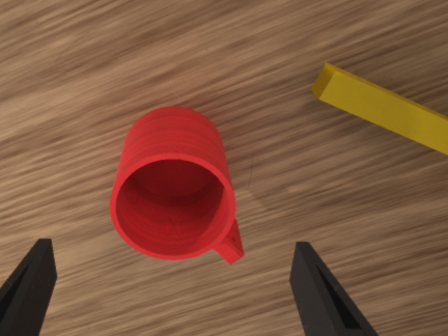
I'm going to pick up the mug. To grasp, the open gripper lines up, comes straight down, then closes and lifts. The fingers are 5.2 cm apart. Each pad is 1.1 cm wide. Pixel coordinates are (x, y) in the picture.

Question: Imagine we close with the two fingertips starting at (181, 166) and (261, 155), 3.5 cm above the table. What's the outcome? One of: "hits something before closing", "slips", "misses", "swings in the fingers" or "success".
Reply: success
